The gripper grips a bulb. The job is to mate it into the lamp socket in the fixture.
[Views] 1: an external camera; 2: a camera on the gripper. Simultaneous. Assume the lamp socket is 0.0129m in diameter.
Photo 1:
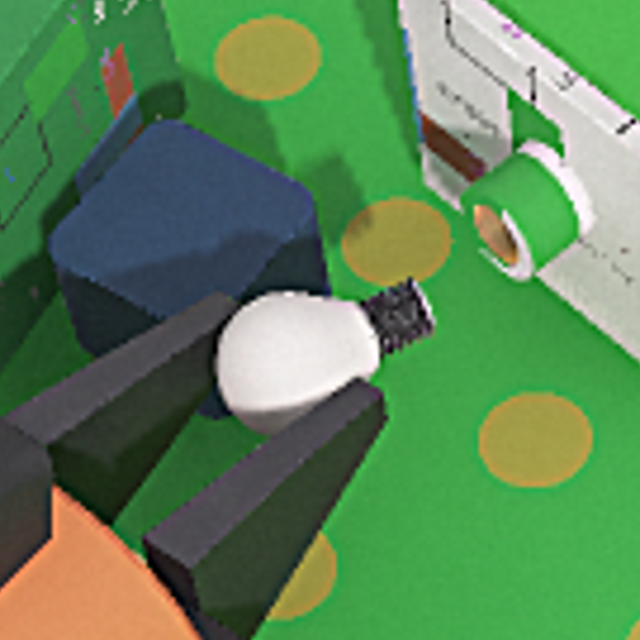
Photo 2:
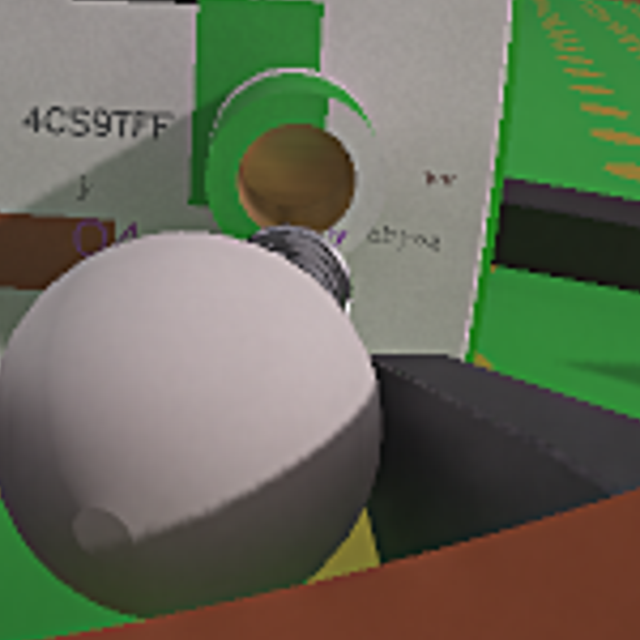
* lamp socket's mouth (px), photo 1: (496, 234)

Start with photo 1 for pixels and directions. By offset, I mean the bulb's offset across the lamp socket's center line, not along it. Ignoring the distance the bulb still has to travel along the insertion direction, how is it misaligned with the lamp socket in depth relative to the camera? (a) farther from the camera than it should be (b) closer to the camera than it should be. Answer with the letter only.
a

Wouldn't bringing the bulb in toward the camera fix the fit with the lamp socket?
Yes

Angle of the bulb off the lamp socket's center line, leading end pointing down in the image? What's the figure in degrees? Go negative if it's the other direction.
12.9

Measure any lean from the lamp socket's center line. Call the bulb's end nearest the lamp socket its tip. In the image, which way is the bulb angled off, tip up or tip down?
Tip down
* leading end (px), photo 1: (423, 305)
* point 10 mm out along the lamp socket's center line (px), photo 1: (457, 265)
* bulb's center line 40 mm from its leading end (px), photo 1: (228, 395)
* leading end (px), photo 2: (292, 284)
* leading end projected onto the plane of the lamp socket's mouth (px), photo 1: (496, 249)
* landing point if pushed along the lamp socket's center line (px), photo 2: (287, 223)

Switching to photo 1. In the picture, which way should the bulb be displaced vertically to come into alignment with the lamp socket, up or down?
Up

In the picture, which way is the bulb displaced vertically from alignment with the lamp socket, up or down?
Down
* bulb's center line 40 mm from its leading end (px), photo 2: (108, 527)
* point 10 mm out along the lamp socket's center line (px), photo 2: (300, 209)
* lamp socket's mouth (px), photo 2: (296, 181)
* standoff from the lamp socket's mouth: 18.4 mm

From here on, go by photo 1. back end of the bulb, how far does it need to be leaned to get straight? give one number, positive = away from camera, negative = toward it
-11.3°
